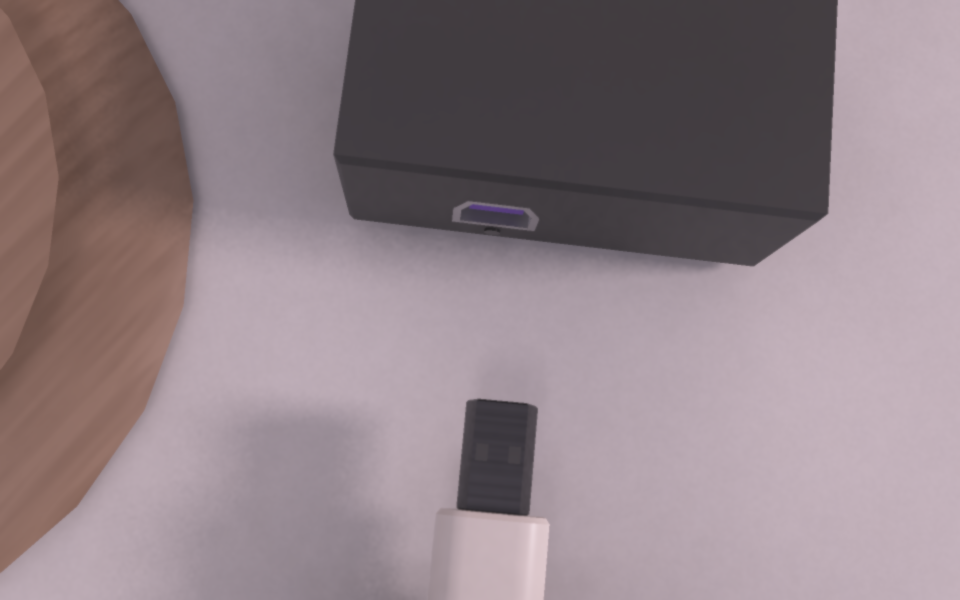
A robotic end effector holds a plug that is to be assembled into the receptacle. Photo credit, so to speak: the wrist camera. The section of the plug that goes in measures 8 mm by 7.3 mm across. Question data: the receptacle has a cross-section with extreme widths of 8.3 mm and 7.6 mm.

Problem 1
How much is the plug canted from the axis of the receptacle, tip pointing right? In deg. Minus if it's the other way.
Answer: -0.9
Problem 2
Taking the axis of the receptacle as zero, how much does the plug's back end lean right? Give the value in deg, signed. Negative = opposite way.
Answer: 0.9
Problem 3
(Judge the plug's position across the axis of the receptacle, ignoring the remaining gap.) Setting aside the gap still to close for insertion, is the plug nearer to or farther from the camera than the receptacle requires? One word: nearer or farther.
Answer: nearer
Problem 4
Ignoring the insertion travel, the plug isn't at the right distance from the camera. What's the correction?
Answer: Move it farther from the camera.
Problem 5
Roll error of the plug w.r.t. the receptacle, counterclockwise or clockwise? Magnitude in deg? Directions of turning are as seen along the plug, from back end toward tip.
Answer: 3.0 deg counterclockwise
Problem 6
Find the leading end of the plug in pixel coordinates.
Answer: [502, 403]
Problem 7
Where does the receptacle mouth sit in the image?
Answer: [495, 215]
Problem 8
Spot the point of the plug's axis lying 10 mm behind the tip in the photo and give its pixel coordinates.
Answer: [494, 494]
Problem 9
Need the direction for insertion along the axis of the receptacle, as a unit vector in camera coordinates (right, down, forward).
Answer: [0.11, -0.98, 0.19]
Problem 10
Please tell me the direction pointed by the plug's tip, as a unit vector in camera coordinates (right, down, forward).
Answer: [0.09, -0.98, 0.18]
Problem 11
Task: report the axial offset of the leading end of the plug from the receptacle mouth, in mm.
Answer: 22
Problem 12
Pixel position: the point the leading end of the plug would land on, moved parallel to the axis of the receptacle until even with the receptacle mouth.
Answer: [522, 212]
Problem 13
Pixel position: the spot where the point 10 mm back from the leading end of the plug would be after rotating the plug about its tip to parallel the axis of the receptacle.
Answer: [492, 494]
